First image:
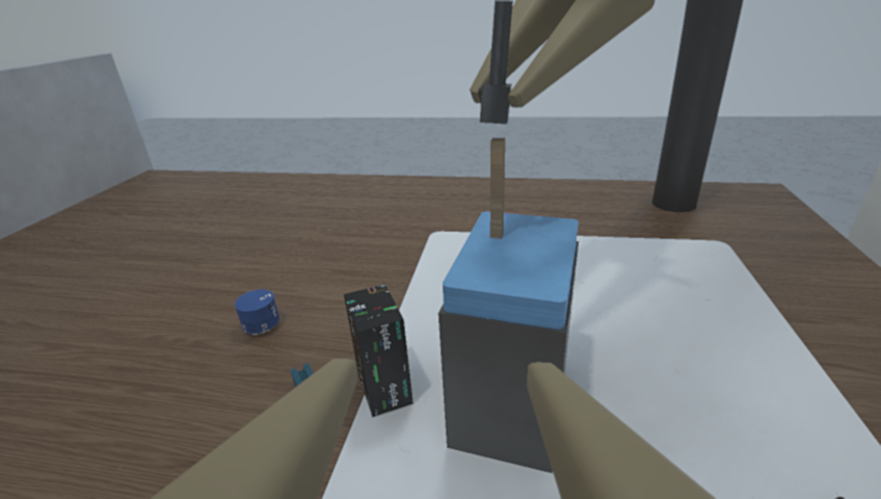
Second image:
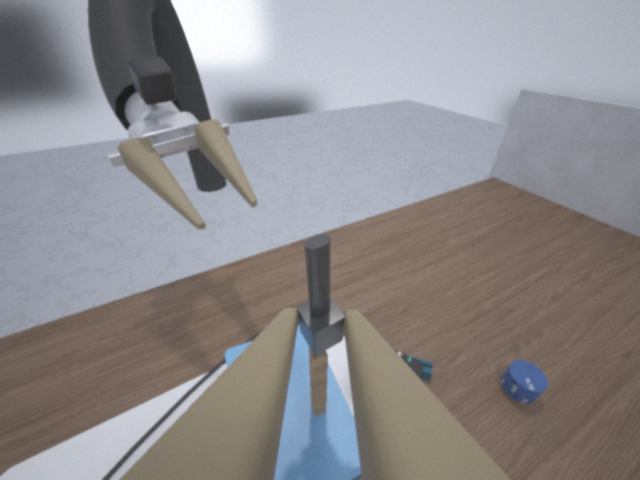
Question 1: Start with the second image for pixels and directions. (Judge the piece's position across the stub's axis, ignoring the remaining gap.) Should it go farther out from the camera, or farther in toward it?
Farther in toward the camera, 2 mm.
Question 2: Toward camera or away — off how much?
2 mm away from the camera.
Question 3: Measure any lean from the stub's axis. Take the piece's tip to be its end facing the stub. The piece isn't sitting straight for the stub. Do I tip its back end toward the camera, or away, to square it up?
Away
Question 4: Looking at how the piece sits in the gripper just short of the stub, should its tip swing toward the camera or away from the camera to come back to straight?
Its tip should swing 5.5° toward the camera.
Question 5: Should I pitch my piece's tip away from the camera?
No.
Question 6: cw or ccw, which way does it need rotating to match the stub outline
cw
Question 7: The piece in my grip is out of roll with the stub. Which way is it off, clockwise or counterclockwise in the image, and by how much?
Counterclockwise, by 7.5°.
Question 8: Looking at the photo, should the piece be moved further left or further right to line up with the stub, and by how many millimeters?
Further left, 2 mm
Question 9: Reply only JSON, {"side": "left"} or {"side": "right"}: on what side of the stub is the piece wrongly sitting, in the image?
{"side": "right"}
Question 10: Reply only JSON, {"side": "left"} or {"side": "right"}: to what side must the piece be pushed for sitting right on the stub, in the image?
{"side": "left"}
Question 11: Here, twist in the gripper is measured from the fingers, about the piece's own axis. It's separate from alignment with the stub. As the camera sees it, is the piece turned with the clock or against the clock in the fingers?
against
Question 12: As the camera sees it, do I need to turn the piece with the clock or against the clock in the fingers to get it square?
with
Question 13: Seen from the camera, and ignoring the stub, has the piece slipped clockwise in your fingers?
No
